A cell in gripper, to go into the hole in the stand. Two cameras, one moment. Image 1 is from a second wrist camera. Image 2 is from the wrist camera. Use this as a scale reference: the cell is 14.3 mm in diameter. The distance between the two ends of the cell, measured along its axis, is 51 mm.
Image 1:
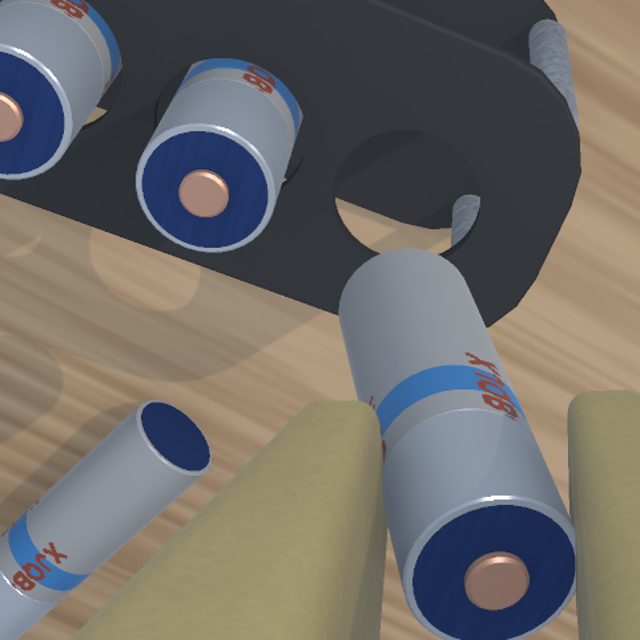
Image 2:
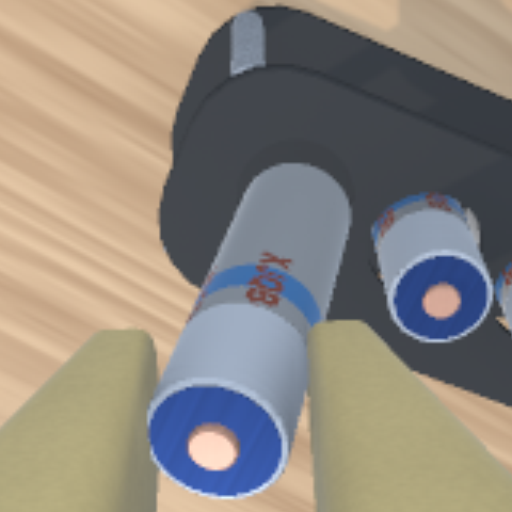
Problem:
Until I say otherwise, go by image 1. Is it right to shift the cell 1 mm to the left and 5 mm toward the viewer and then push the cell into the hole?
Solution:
Not yet. Swing the cell's rear end 10.5° to the left and 4.2° away from the viewer, pivoting on its tip. Then make that move, and push it straight in.
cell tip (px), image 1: (405, 308)
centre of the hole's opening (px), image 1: (406, 200)
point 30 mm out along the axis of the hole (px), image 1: (391, 322)
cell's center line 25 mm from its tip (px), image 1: (442, 420)
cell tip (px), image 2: (296, 212)
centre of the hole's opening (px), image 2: (294, 195)
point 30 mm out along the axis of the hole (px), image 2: (303, 289)
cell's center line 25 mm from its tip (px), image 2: (262, 309)
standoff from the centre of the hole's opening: 18 mm
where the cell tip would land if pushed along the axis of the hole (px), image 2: (292, 163)
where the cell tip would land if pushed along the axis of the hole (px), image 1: (412, 238)
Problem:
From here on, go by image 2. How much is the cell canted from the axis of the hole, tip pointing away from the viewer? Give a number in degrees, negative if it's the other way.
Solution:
-1.5
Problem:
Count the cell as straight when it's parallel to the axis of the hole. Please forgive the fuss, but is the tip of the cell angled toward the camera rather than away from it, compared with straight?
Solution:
Yes
